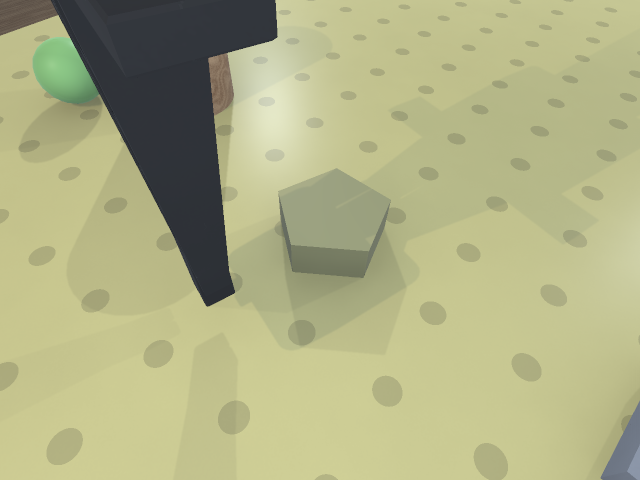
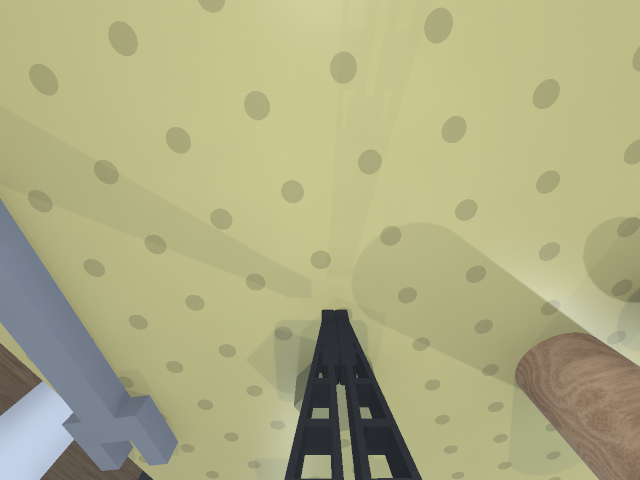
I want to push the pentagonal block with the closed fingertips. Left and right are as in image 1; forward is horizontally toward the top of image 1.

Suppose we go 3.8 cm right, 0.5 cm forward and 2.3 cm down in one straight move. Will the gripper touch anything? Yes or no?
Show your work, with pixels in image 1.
Path of the gripper's tip: [214, 287] to [304, 304]
Height above the table: 1.3 cm to -1.0 cm
After 2.7 cm, a finger hits the table at [252, 293].
Answer: Yes
